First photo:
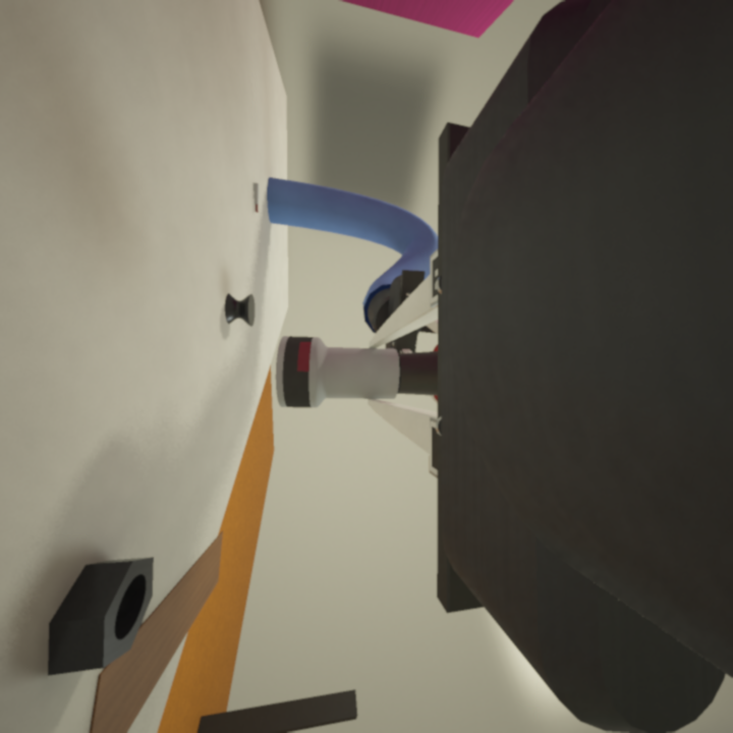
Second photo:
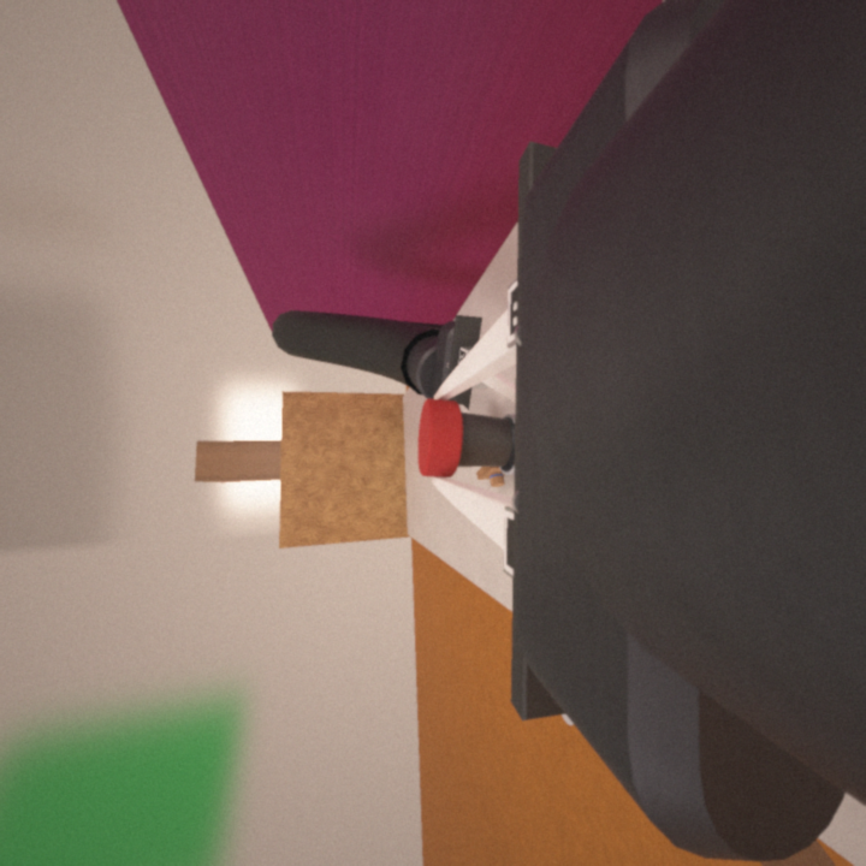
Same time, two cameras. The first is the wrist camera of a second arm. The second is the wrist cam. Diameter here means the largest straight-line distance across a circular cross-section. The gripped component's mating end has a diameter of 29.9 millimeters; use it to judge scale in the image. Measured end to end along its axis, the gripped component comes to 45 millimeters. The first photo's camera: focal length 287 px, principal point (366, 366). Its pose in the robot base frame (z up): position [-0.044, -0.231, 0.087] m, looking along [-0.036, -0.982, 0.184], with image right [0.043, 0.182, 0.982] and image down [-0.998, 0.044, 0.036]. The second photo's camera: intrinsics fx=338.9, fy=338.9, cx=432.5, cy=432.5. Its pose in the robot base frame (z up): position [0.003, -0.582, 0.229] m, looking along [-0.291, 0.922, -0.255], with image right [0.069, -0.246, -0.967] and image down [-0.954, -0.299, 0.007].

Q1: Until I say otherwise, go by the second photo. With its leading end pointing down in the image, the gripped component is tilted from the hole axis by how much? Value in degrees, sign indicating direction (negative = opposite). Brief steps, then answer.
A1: Leading end at (502, 442)
30 mm back along its center line: (450, 438)
If it were straight, that would be at (450, 440)
The difference has a component of 1.6 px up in the image
At about 1.83 px/mm, that's 1.6 / 1.83 = 0.9 mm
Its back end leans asin(0.9 / 30) = 2° that way, so its leading end points down in the image
Answer: 2
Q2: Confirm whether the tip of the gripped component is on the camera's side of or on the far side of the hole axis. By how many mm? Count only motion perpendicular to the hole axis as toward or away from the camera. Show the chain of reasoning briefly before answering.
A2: The second photo: leading end at (502, 442), hole at (506, 444)
The first photo: leading end at (397, 373), hole at (394, 374)
Let g be the gap along the axis, d the offset away from the second photo's camera, and s the offset downward in the second photo
s ≈ -1.1 mm
In the second photo it looks 2.0 mm out along the axis: 0.93 g + 0.38 d = 2.0
In the first photo it looks -0.3 mm across the axis (down is positive): 0.37 d + 0.93 s = -0.3
Solving: g = 1.4 mm, d = 2.0 mm
Answer: 2.0 mm to the far side
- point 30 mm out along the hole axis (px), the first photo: (437, 374)
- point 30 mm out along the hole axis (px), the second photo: (453, 442)
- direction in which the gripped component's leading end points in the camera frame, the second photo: [0.98, 0.07, 0.18]
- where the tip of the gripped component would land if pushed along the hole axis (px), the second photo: (504, 442)
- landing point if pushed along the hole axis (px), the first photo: (395, 373)
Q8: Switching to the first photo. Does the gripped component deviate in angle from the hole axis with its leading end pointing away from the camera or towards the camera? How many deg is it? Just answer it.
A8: 0°
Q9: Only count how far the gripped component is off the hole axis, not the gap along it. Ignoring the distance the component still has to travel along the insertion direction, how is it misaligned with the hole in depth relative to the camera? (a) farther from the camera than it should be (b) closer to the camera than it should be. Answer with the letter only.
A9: b
